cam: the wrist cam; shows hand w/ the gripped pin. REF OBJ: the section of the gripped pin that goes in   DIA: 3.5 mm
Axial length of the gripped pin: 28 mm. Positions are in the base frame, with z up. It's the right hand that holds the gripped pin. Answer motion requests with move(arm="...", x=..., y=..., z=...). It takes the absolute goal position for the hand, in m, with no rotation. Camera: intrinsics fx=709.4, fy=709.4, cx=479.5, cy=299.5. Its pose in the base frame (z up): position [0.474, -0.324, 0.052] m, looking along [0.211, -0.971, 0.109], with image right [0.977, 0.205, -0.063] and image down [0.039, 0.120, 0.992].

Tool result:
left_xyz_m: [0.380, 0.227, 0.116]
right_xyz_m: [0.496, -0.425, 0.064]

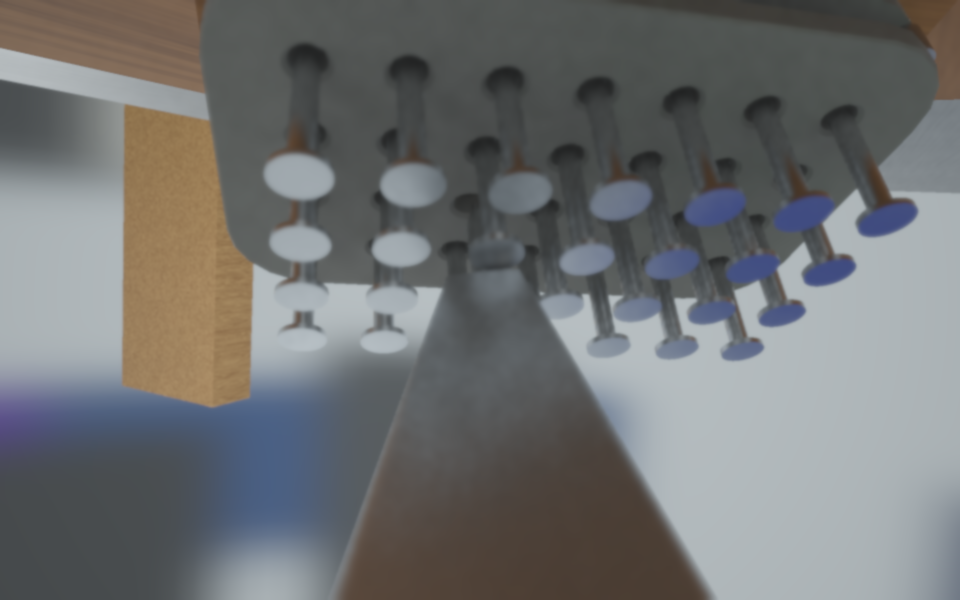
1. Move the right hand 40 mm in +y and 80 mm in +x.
move(arm="right", x=0.576, y=-0.385, z=0.064)
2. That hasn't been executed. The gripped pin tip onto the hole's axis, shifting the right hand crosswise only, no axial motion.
move(arm="right", x=0.495, y=-0.426, z=0.065)
